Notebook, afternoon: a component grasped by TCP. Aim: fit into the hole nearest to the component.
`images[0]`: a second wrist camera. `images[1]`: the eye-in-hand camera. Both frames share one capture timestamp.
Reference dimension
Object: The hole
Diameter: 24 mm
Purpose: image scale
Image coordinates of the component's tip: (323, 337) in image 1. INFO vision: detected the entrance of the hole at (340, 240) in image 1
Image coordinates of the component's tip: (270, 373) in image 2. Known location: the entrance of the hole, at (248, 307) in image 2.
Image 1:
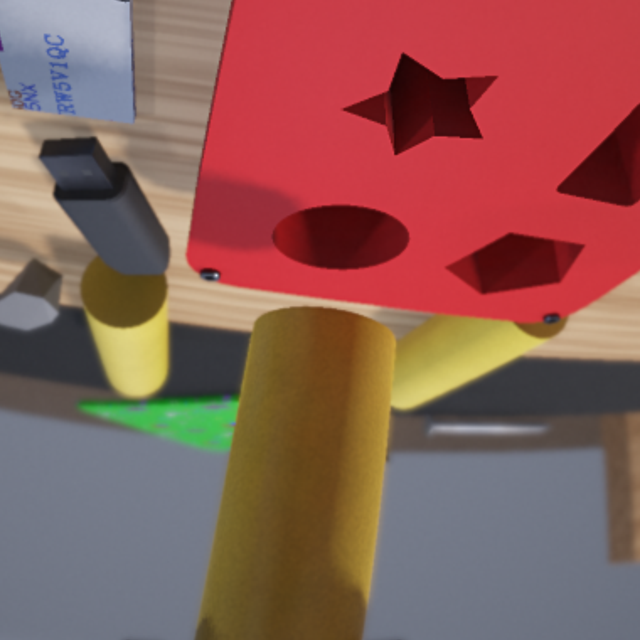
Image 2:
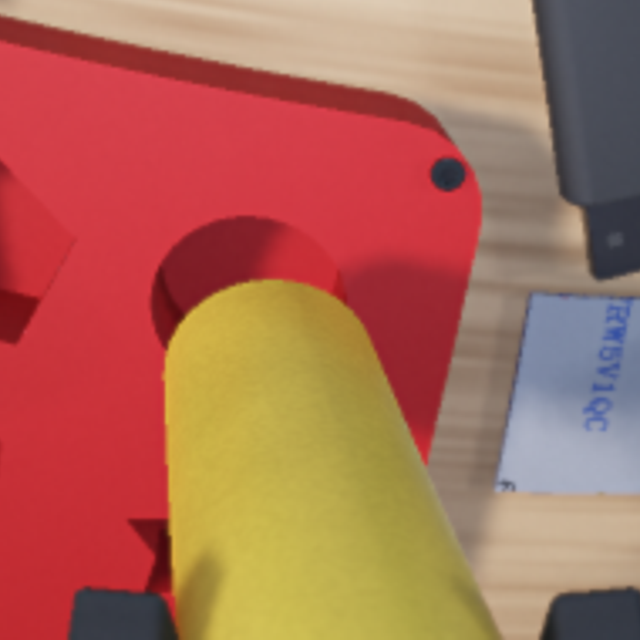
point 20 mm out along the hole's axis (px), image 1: (338, 350)
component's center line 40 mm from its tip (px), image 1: (286, 592)
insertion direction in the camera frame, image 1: [0.08, -0.84, 0.53]
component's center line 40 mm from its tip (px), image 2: (319, 581)
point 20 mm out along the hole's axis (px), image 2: (246, 369)
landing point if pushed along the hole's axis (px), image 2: (269, 316)
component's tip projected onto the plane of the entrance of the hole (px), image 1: (327, 236)
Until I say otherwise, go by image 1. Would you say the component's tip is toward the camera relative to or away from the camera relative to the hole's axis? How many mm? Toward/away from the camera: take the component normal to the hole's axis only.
toward, 1 mm
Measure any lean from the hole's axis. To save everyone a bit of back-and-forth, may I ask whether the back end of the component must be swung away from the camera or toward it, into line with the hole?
Away
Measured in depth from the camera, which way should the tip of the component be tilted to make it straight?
Toward the camera
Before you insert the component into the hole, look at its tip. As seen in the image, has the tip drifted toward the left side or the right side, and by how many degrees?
The right side, 4.6 degrees
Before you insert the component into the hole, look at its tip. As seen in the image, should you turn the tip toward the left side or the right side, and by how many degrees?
The left side, 4.6 degrees
